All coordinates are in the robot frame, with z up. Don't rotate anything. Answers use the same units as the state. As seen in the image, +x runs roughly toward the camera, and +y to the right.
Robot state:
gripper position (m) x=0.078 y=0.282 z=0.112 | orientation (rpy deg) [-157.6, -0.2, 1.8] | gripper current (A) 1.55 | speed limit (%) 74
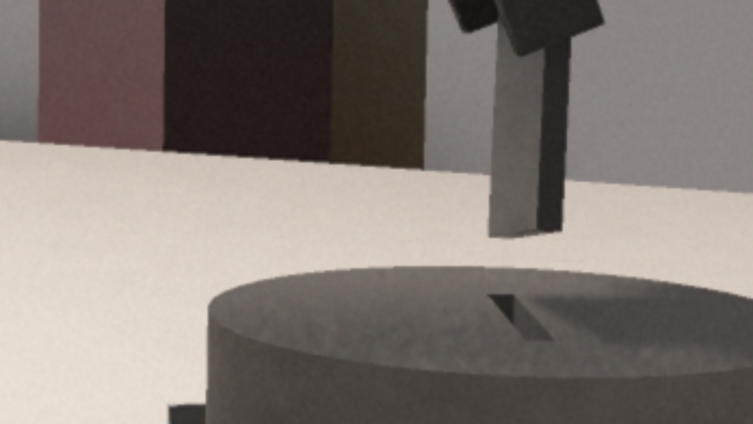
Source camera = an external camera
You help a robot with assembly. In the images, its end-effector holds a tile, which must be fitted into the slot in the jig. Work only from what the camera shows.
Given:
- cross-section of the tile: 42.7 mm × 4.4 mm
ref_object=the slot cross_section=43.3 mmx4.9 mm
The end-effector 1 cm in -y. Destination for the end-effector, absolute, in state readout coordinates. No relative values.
x=0.078 y=0.272 z=0.112
